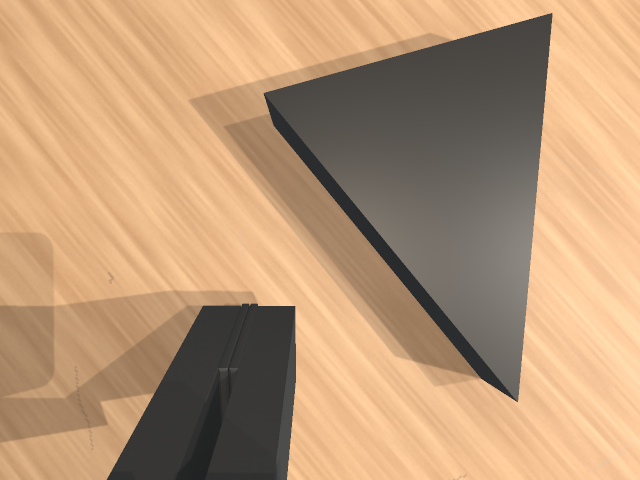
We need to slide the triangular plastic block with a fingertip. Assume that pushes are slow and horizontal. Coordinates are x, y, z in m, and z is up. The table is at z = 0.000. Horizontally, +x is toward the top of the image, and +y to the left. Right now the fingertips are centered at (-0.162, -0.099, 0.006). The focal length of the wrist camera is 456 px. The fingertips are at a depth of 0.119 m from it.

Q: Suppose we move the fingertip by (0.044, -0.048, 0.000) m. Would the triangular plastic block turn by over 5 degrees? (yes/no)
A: no
